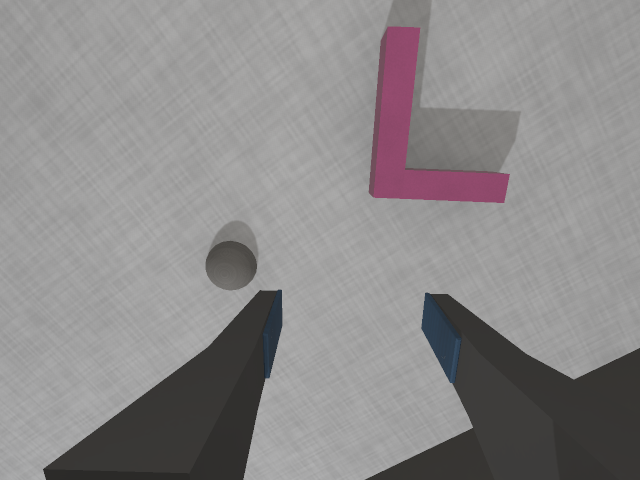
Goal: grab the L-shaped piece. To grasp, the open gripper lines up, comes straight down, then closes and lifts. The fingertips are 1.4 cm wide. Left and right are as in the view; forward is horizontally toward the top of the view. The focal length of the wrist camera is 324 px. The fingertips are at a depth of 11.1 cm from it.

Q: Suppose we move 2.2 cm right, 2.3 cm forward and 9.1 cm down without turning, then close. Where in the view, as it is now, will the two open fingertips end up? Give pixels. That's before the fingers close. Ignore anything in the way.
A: (338, 199) and (420, 200)

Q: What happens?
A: A finger hits the L-shaped piece on the way in.

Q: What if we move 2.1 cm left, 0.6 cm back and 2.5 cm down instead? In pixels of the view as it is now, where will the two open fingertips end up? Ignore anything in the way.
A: (241, 292) and (355, 294)

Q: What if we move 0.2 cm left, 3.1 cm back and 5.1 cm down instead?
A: (293, 315) and (385, 317)

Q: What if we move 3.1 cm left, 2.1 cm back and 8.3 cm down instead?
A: (250, 273) and (329, 275)

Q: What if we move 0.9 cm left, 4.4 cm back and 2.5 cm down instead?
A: (272, 369) and (378, 371)
